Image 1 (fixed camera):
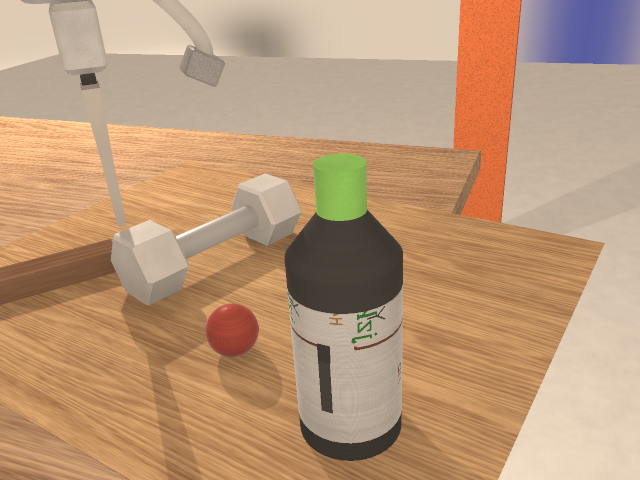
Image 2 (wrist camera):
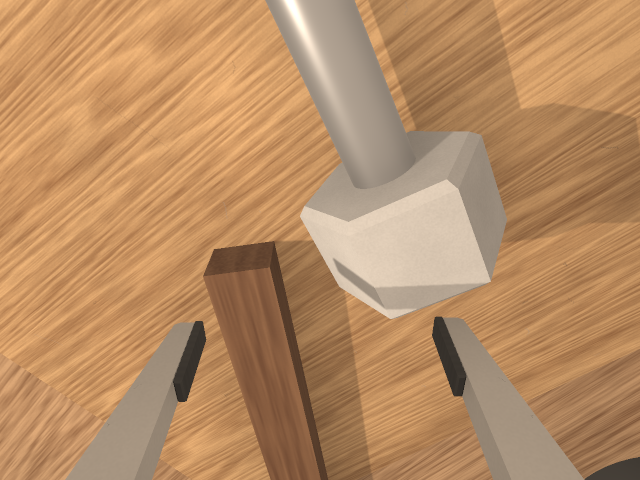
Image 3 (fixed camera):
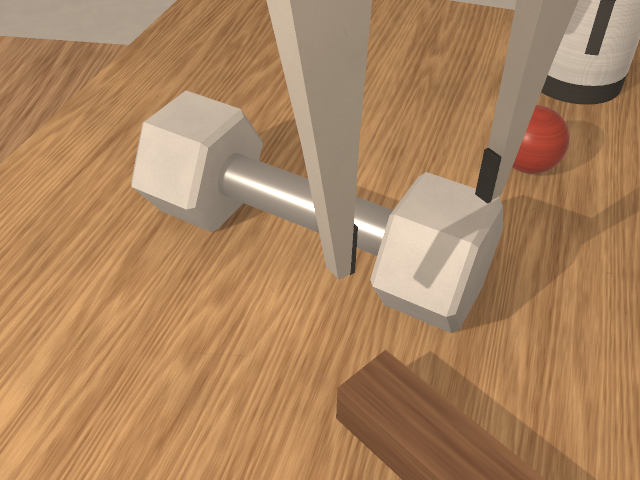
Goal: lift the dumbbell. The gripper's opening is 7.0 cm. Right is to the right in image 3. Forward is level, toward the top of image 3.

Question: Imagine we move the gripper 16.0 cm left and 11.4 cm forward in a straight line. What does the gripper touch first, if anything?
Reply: Nothing
